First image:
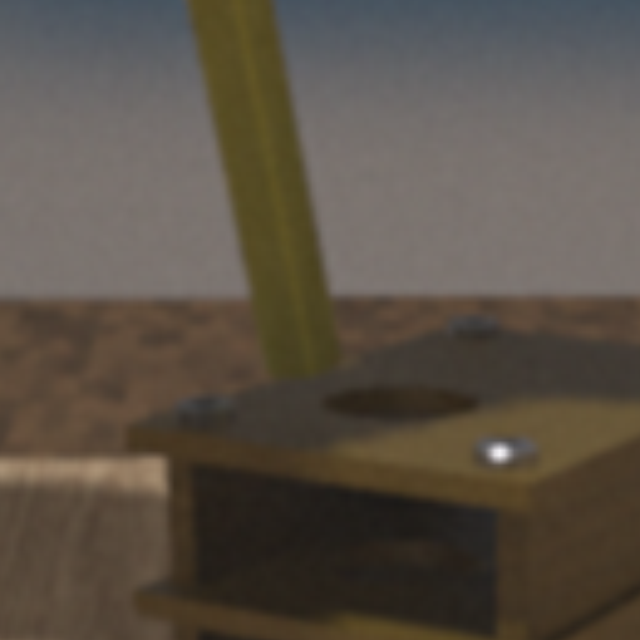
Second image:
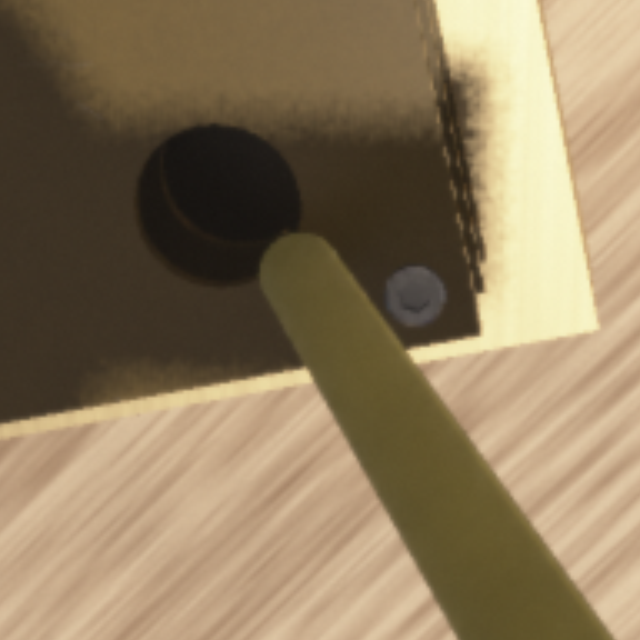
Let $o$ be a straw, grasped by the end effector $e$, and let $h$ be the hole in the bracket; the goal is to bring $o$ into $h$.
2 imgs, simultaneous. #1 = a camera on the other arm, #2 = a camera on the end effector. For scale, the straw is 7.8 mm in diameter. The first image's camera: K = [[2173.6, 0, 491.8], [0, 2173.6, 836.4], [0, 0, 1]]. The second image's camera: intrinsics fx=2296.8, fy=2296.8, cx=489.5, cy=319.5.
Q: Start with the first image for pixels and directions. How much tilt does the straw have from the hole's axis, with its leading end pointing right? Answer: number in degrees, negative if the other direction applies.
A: 10
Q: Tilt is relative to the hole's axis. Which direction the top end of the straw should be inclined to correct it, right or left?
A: It should be inclined to the right.
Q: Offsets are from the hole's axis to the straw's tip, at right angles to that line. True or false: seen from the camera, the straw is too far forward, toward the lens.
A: True
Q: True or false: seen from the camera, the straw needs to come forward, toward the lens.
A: False
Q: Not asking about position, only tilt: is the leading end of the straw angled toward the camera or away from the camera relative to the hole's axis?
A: away
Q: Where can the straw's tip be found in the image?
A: (304, 363)
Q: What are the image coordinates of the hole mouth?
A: (400, 403)
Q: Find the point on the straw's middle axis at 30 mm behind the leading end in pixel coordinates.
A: (240, 53)
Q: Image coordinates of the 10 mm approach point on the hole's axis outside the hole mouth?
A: (400, 302)
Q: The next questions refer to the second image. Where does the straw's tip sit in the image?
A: (299, 272)
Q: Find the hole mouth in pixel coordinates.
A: (217, 206)
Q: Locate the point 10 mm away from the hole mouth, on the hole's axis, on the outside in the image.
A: (203, 230)
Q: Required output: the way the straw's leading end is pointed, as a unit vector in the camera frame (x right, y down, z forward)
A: [-0.23, -0.26, 0.94]
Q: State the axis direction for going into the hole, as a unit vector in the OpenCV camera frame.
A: [0.01, -0.27, 0.96]
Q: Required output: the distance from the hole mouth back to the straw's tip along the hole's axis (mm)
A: 4.4 mm
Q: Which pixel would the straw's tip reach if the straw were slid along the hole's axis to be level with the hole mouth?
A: (304, 261)
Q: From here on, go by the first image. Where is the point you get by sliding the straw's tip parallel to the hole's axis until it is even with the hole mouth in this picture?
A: (305, 407)
